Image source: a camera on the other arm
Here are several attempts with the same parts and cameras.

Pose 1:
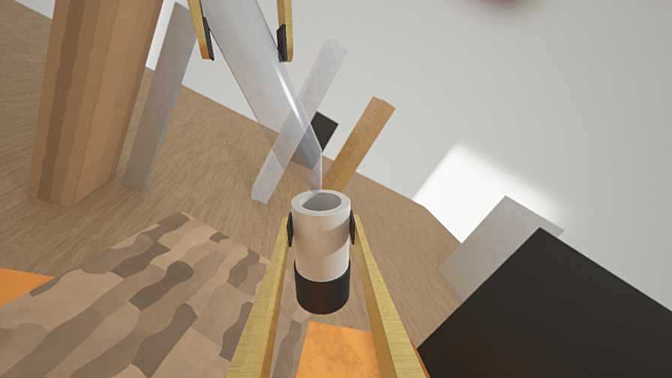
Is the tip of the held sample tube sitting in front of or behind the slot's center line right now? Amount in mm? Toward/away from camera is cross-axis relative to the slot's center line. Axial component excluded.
behind, 3.8 mm

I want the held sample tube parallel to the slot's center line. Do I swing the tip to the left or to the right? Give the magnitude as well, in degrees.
left, 22 deg
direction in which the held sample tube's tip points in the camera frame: [0.36, 0.83, 0.43]
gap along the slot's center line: 5.7 mm

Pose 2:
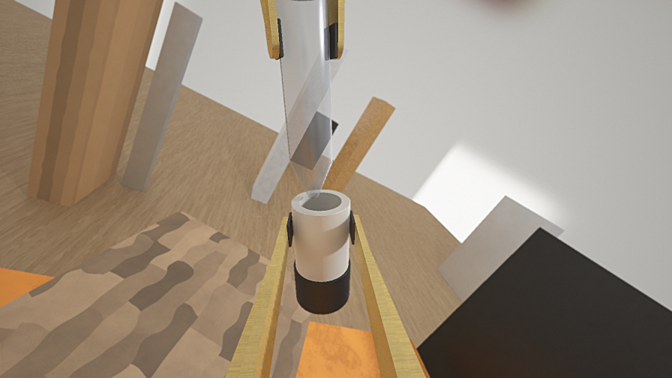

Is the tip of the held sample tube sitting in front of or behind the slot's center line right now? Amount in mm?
behind, 4.3 mm

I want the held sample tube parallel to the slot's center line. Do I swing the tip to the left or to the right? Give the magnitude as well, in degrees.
left, 1 deg
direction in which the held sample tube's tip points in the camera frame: [0.02, 0.92, 0.40]
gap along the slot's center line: 1.5 mm

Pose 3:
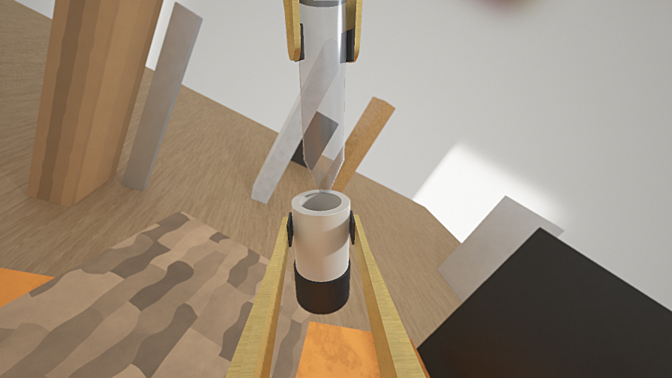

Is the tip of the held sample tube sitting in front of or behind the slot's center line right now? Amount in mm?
behind, 11.7 mm

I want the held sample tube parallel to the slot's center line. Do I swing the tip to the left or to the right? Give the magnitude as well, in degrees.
0 deg
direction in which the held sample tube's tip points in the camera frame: [0.00, 0.92, 0.40]
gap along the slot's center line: 1.0 mm

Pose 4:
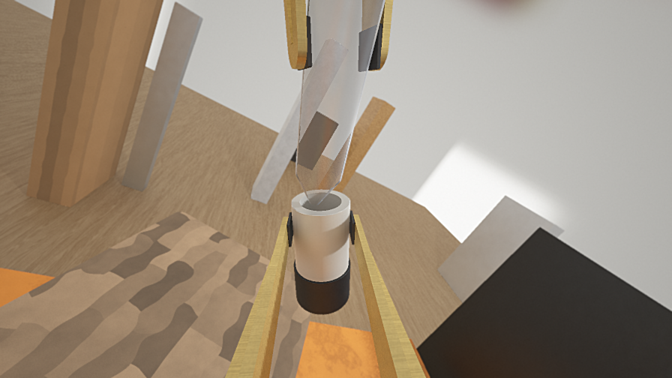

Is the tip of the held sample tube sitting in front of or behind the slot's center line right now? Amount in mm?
in front, 3.5 mm

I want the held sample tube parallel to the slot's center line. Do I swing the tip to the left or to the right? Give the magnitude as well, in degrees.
right, 8 deg
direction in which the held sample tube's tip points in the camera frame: [-0.17, 0.72, 0.67]
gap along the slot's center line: 1.4 mm

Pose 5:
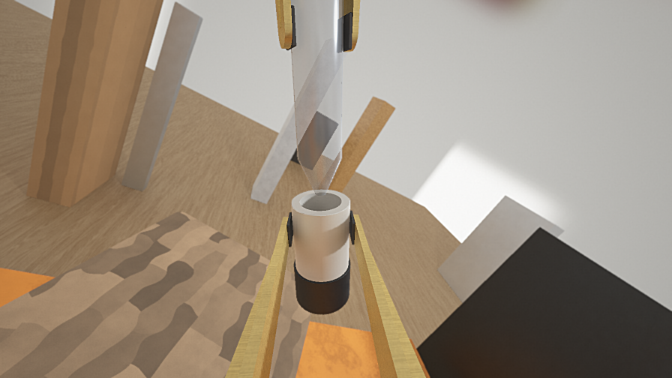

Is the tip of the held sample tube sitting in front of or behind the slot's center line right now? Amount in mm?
0.0 mm

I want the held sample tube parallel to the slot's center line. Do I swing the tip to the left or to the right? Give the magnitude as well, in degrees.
0 deg
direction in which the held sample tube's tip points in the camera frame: [0.00, 0.92, 0.40]
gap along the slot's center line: 5.2 mm

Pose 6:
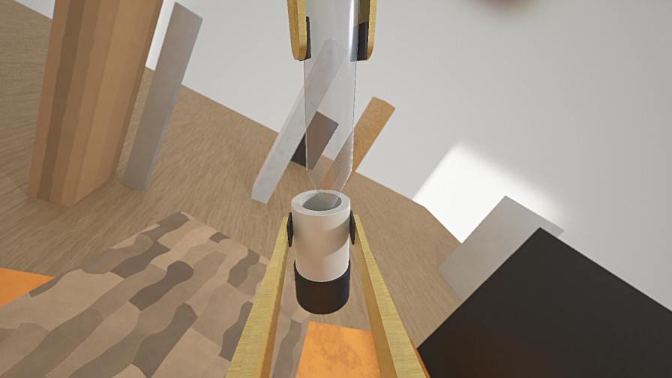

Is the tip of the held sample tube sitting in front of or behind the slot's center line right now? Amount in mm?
in front, 7.1 mm

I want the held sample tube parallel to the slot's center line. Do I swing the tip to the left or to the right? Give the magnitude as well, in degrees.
right, 1 deg
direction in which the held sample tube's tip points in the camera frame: [-0.02, 0.92, 0.39]
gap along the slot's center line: 0.2 mm

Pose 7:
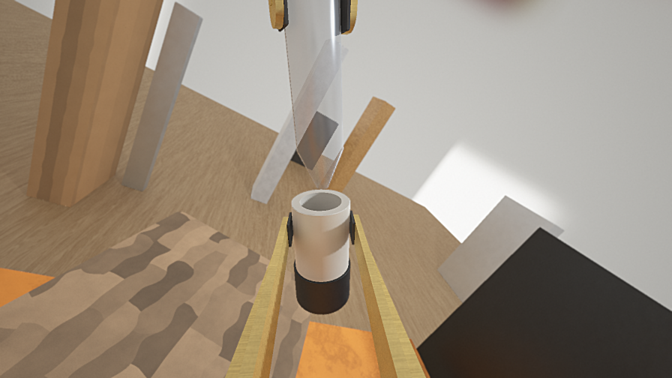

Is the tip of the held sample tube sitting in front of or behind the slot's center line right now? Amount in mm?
in front, 5.8 mm

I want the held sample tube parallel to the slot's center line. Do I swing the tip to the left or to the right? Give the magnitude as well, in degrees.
left, 2 deg
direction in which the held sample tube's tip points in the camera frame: [0.03, 0.91, 0.41]
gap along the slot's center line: 12.0 mm

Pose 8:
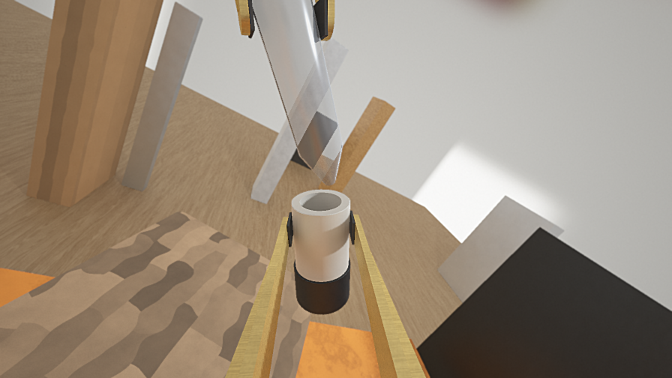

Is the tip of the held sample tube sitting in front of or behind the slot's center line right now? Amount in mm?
behind, 1.8 mm

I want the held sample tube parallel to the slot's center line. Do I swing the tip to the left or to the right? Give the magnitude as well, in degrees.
left, 13 deg
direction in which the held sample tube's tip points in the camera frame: [0.21, 0.82, 0.53]
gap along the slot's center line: 11.8 mm
